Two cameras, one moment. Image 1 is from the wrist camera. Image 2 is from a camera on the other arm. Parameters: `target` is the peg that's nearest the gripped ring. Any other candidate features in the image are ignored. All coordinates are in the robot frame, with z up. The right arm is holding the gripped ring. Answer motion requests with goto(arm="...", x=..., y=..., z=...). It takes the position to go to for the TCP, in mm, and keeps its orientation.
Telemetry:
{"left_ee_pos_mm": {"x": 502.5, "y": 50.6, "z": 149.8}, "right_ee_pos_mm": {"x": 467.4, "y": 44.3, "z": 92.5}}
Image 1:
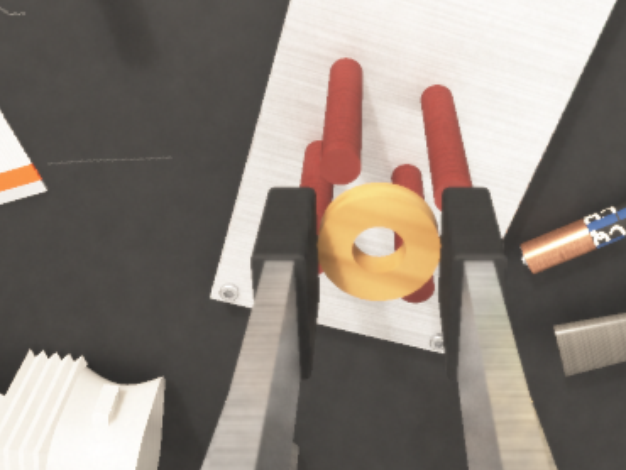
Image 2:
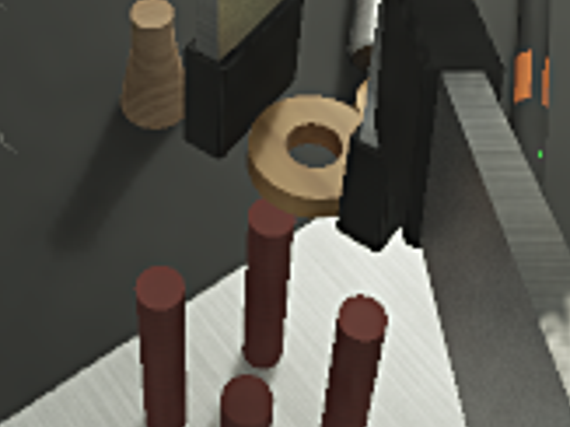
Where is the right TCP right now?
{"x": 467.4, "y": 44.3, "z": 92.5}
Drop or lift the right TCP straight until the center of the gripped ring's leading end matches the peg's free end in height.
goto(arm="right", x=467.4, y=44.3, z=68.4)
